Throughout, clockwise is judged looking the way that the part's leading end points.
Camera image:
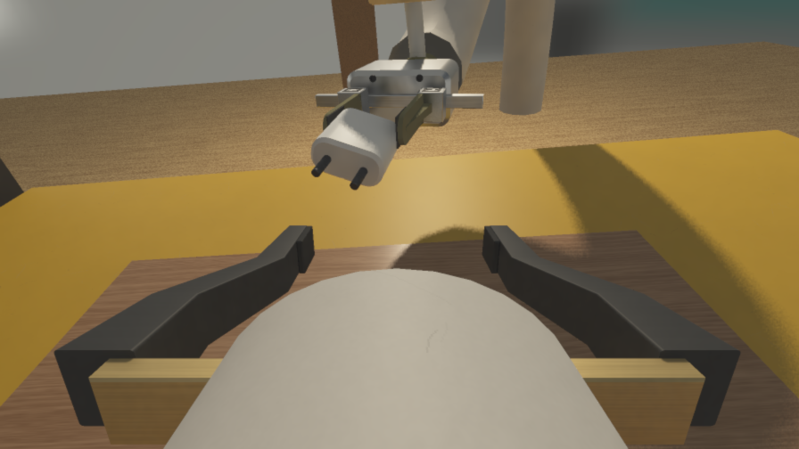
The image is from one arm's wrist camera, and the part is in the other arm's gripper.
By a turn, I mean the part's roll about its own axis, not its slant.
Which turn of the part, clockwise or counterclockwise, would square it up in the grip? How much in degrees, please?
Clockwise, 17.7°
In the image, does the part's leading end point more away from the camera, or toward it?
Toward
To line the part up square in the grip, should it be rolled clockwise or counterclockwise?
Clockwise
